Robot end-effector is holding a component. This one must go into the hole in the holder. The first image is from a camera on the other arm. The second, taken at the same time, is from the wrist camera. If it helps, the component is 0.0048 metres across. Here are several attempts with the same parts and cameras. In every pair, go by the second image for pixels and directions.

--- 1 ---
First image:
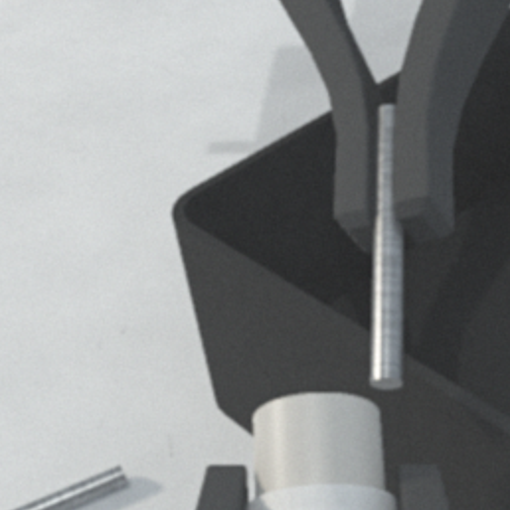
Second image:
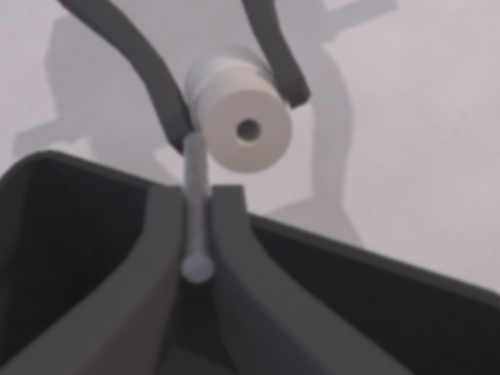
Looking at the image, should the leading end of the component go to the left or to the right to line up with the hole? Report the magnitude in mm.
Right, 11 mm

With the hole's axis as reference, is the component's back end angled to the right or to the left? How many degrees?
Left, 5.1°
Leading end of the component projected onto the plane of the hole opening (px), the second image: (194, 137)
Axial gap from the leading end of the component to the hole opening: 3 mm

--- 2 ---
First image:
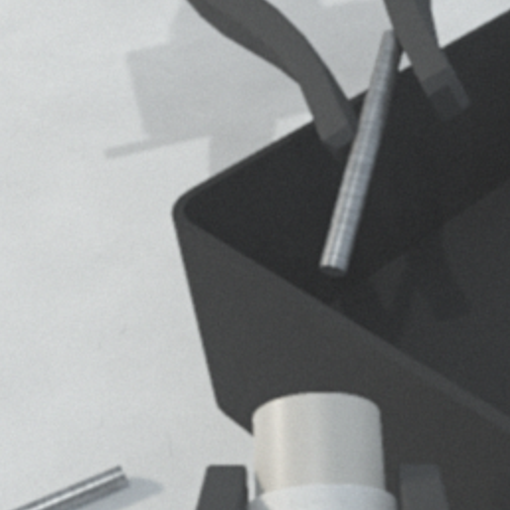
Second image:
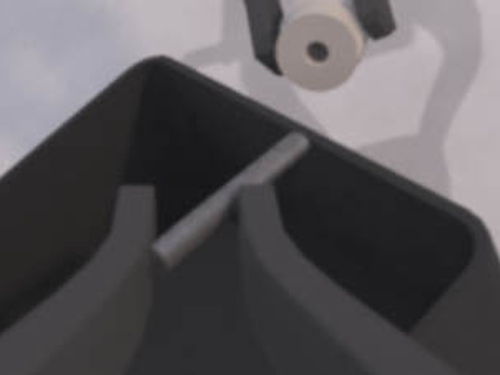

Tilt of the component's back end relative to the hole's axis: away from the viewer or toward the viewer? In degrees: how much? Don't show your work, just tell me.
Away, 7.4°

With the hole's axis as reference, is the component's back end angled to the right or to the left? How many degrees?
Left, 16.3°

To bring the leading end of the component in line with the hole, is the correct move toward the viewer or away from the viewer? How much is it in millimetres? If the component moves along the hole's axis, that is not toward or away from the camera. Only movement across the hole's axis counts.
Toward, 9 mm
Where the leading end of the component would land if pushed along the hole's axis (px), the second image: (316, 93)
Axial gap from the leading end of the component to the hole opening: 30 mm

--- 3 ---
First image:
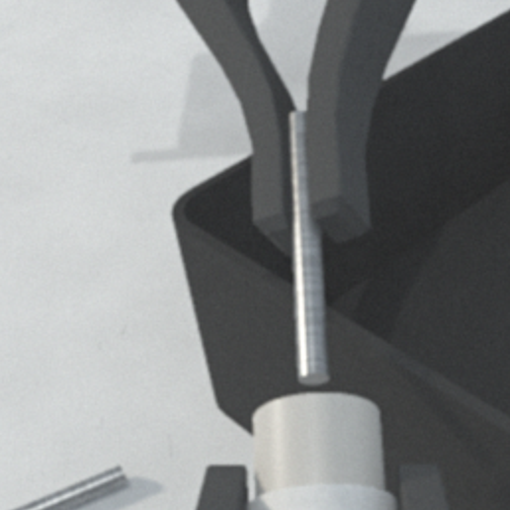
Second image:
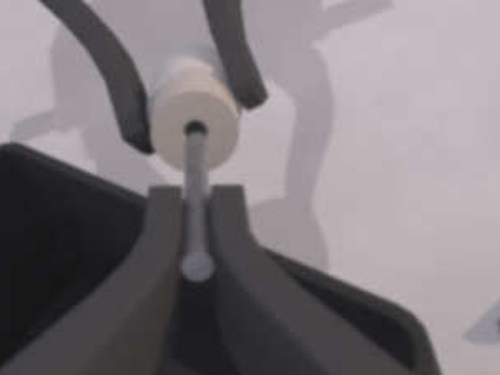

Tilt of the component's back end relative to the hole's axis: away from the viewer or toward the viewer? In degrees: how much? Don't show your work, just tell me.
Toward, 0.3°

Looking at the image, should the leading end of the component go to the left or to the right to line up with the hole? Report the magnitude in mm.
0 mm

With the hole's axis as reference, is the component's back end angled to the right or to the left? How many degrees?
Left, 0.1°

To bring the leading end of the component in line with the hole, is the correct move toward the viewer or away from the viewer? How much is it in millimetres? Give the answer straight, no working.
0 mm
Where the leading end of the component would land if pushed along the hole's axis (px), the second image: (195, 132)
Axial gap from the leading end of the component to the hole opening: 6 mm
